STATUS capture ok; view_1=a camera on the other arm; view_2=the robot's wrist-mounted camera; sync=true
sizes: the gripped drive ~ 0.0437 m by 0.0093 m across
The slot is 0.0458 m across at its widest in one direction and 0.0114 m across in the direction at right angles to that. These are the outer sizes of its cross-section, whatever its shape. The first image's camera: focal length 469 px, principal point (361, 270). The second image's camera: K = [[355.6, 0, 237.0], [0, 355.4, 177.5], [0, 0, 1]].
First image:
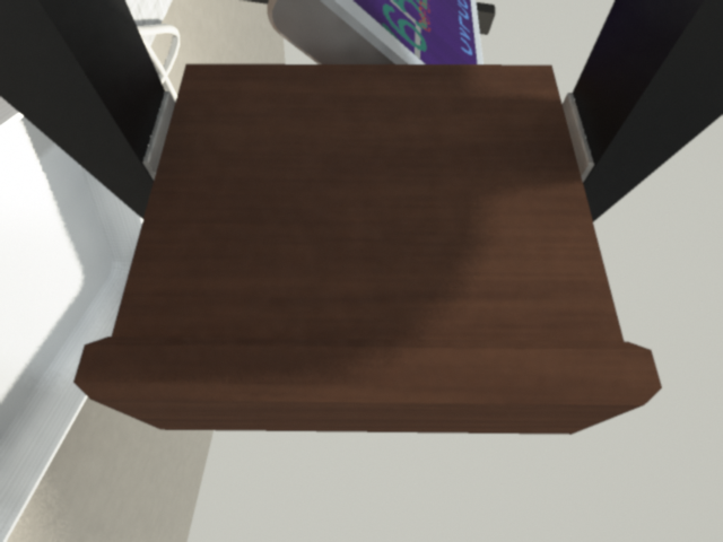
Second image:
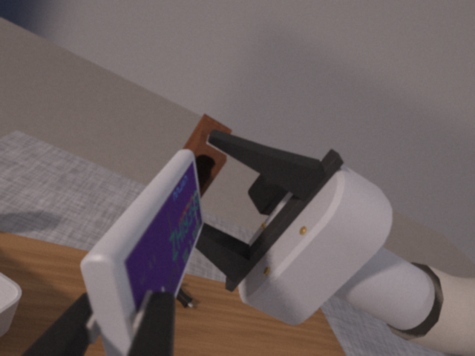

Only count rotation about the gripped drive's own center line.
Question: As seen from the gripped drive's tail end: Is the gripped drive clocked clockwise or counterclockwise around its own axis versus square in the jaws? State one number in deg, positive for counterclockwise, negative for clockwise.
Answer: 6

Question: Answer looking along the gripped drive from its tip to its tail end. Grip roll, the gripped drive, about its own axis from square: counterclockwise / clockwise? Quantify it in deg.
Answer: clockwise, 6°

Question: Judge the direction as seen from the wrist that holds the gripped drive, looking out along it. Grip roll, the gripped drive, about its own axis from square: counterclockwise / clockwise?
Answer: counterclockwise

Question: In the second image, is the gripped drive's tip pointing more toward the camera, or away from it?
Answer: away
